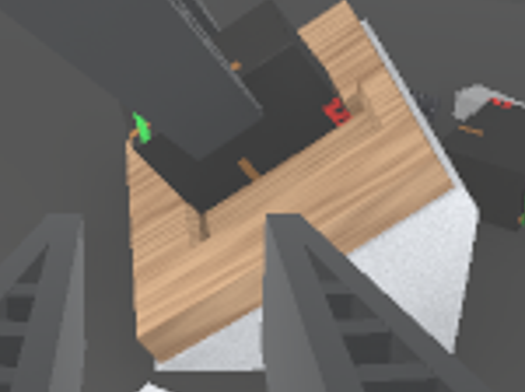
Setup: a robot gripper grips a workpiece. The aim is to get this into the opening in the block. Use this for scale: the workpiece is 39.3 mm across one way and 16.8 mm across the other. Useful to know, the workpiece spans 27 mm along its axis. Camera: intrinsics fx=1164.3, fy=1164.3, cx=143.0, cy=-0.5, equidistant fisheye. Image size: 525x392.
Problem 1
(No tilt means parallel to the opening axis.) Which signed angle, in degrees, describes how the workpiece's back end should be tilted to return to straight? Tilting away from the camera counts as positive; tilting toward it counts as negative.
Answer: +16°

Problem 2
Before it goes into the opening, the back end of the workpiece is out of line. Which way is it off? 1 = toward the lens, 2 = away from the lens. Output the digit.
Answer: 1

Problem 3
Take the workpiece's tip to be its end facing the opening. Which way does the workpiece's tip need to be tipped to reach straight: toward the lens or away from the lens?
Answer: Toward the lens, by 16°.
